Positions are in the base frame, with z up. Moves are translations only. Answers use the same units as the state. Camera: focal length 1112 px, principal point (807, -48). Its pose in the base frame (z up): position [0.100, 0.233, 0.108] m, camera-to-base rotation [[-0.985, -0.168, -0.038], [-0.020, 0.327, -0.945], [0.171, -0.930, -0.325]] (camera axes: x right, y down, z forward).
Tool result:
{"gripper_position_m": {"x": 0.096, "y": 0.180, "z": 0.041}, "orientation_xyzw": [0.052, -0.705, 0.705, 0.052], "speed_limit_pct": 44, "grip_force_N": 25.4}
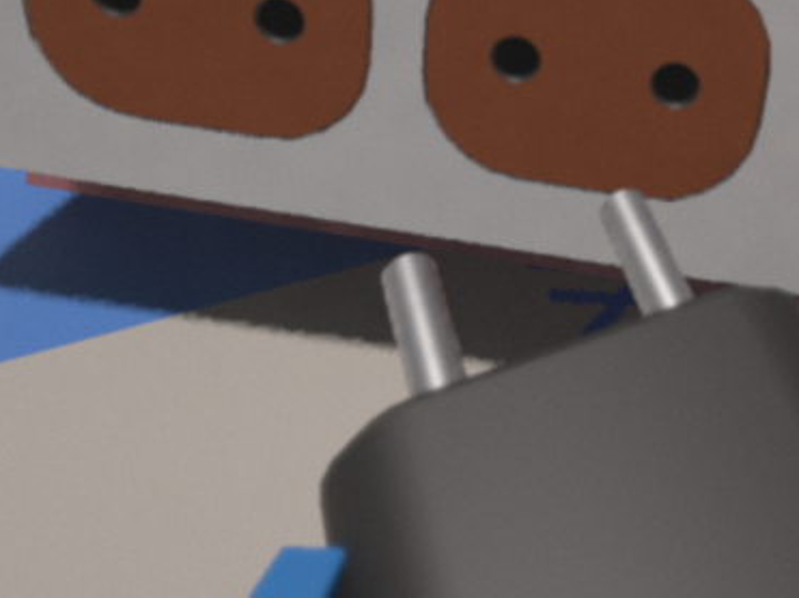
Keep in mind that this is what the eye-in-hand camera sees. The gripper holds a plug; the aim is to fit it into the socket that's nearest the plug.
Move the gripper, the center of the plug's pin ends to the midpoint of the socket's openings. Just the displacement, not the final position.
{"x": 0.000, "y": -0.034, "z": 0.000}
